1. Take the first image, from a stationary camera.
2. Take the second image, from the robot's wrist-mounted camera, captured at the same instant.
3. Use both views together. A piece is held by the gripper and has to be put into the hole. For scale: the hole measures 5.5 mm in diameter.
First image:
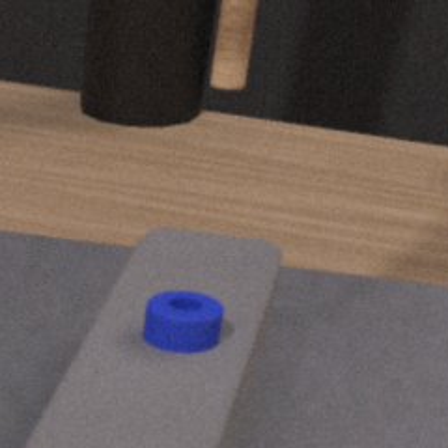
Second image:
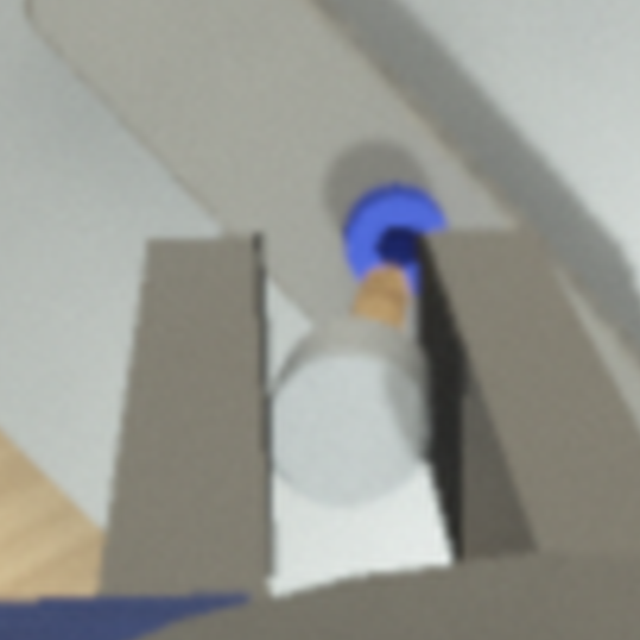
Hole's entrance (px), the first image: (185, 304)
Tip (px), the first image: (227, 87)
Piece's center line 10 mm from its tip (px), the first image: (237, 16)
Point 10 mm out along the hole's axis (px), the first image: (194, 244)
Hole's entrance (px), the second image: (398, 246)
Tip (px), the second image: (385, 289)
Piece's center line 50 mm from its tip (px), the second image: (347, 424)
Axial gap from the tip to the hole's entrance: 32.7 mm
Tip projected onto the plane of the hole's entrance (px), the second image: (370, 207)
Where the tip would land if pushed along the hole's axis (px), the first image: (195, 292)

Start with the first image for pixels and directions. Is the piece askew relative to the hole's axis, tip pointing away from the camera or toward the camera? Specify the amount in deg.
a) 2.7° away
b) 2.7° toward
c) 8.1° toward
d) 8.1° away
c

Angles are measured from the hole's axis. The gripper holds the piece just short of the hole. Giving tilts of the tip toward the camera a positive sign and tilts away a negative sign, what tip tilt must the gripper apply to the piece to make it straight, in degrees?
-8.1°

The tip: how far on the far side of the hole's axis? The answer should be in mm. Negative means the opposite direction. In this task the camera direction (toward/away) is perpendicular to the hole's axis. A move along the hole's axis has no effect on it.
5.7

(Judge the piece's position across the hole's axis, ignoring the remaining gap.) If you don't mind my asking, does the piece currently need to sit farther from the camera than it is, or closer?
closer

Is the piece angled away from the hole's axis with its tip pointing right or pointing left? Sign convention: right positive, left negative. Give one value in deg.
0.5

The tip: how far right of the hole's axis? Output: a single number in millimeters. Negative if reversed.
1.4

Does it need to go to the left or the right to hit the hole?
left

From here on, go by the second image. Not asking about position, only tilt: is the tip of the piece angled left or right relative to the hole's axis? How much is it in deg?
Right, 5.2°
